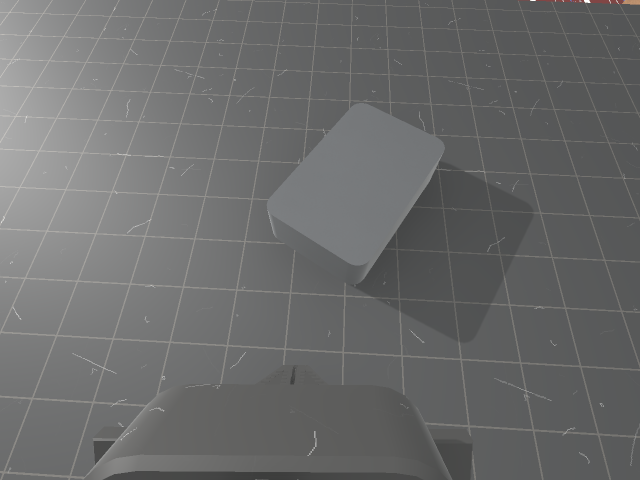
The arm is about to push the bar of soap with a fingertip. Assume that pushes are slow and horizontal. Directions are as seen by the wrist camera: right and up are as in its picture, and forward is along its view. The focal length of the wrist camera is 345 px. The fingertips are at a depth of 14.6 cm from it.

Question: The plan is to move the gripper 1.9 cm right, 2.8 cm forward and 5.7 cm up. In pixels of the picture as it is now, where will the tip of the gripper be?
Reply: [336, 238]

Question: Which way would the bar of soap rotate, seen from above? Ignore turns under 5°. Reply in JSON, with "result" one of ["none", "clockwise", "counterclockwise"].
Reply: {"result": "none"}
